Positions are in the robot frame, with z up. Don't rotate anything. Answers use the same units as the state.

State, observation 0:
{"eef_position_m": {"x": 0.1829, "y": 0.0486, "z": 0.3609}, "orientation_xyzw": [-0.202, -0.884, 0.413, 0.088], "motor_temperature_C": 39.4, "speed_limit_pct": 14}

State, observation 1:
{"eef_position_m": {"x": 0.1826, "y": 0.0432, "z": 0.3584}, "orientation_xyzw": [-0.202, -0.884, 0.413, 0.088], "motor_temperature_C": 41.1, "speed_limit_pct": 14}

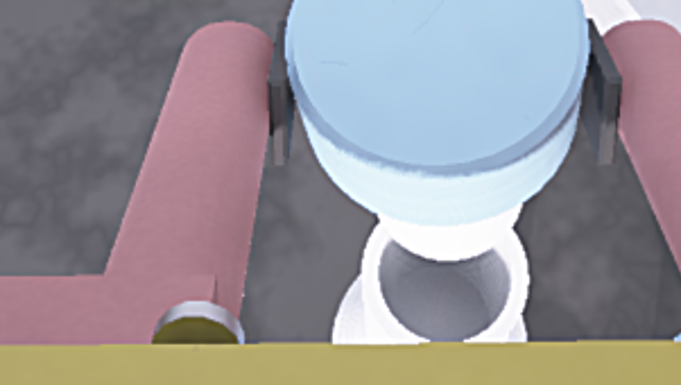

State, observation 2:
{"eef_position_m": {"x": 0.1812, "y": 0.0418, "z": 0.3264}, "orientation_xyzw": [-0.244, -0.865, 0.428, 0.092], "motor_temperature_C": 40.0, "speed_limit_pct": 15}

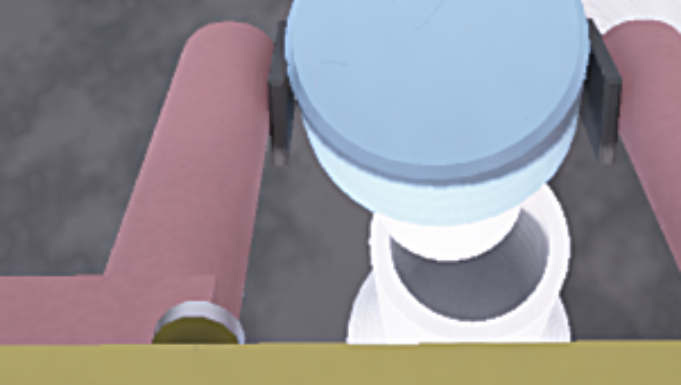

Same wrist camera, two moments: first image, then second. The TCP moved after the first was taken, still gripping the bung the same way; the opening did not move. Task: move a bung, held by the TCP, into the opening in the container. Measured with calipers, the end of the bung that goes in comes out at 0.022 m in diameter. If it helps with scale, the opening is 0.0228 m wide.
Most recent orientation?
[-0.244, -0.865, 0.428, 0.092]
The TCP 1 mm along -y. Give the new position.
{"x": 0.1812, "y": 0.0408, "z": 0.3264}
